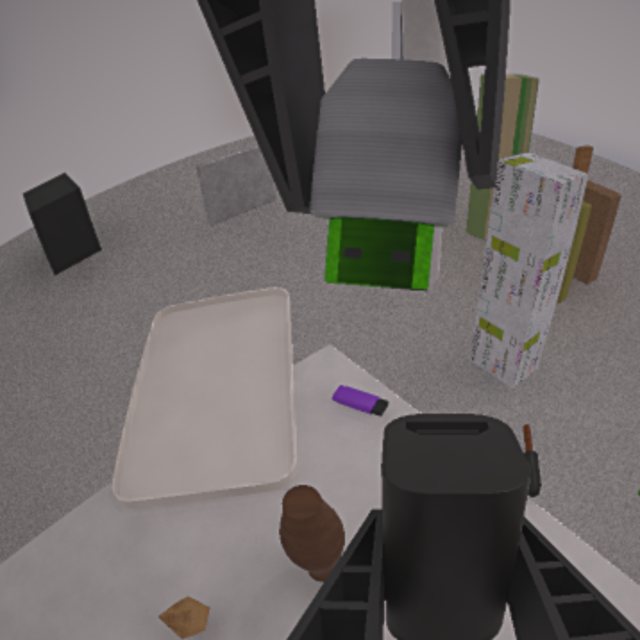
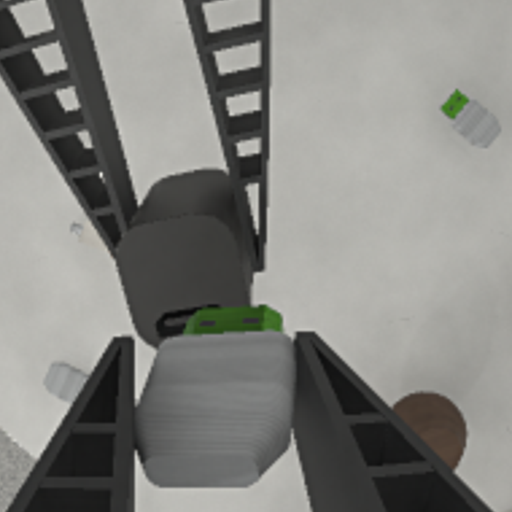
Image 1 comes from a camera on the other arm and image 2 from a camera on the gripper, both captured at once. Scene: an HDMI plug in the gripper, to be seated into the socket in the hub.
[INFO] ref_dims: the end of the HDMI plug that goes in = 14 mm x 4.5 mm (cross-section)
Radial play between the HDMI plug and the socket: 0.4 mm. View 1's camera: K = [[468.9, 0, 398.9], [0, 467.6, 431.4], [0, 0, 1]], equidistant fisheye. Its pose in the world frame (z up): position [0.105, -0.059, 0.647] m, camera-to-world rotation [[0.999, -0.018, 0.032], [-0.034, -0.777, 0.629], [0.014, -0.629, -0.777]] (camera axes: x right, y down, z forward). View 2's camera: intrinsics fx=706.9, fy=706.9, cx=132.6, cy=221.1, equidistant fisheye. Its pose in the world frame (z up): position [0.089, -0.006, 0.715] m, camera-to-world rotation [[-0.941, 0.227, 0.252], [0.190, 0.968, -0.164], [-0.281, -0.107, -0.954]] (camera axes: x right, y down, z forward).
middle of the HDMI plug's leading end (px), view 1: (375, 286)
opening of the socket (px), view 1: (448, 427)
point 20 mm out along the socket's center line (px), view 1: (452, 315)
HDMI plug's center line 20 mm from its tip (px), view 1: (389, 142)
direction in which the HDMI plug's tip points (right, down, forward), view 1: [-0.09, 0.93, 0.35]
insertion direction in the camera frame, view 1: [0.00, 0.90, 0.44]
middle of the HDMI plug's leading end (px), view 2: (234, 319)
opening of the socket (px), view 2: (192, 320)
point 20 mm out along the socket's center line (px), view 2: (180, 373)
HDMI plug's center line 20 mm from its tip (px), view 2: (215, 406)
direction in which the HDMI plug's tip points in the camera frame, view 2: [0.24, -0.42, 0.88]
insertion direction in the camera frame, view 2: [0.18, -0.31, 0.94]
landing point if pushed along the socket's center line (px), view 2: (241, 255)
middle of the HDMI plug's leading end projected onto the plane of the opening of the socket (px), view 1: (379, 458)
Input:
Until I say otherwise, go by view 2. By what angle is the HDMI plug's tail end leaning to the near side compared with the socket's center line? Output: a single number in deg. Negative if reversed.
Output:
-7.5
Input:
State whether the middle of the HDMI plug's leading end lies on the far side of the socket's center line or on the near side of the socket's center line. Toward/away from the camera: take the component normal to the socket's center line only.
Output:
near side
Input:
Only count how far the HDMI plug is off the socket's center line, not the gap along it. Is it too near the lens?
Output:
Yes
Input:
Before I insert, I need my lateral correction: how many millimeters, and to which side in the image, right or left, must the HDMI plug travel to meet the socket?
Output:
6.8 mm, left
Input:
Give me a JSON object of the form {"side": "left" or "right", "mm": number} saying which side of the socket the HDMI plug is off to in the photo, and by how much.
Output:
{"side": "right", "mm": 6.8}
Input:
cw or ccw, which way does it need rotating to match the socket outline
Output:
ccw
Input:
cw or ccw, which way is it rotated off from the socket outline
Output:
cw
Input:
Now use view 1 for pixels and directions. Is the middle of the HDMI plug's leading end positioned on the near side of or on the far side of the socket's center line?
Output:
near side
